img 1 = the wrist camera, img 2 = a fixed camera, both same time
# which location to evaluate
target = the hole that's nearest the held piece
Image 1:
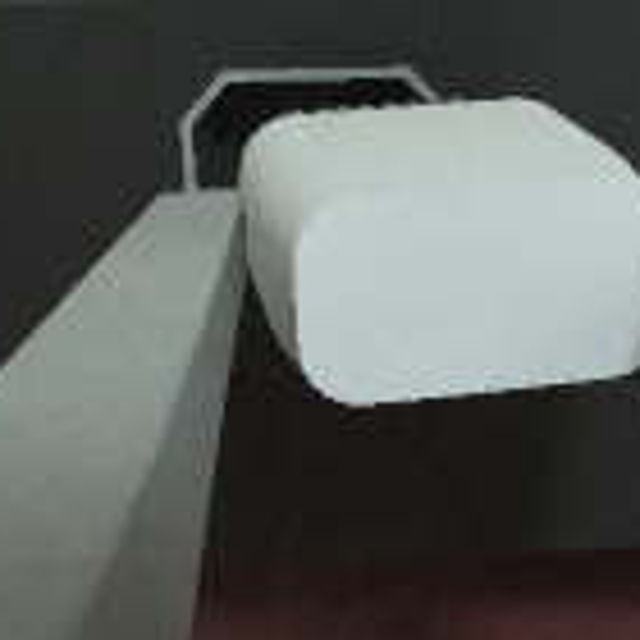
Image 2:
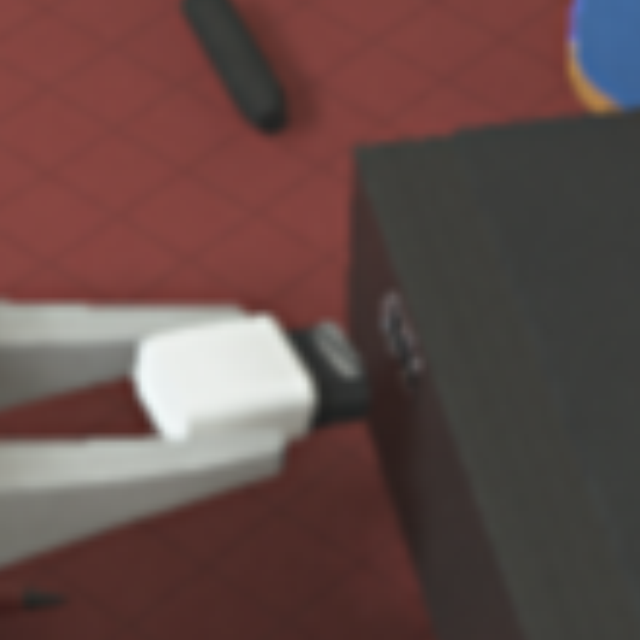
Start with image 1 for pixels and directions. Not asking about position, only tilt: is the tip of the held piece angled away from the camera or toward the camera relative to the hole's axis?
away
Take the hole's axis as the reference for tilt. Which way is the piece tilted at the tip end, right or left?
Left
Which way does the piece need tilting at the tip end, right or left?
Right
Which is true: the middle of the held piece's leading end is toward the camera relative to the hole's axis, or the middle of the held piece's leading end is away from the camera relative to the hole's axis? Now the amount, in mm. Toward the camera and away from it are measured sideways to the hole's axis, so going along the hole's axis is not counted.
toward, 2 mm
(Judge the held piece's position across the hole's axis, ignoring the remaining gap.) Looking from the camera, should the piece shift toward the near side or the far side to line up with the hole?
Far side
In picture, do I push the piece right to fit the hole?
No
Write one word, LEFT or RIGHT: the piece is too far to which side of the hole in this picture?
RIGHT
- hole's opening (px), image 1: [318, 134]
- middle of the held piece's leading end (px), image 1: [377, 161]
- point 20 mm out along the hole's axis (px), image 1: [298, 254]
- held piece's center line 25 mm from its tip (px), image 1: [467, 267]
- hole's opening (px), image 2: [402, 346]
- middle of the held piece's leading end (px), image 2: [347, 366]
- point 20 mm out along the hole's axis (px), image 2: [267, 363]
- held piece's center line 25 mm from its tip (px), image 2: [188, 392]
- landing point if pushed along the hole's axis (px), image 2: [409, 358]
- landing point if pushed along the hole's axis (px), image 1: [381, 112]
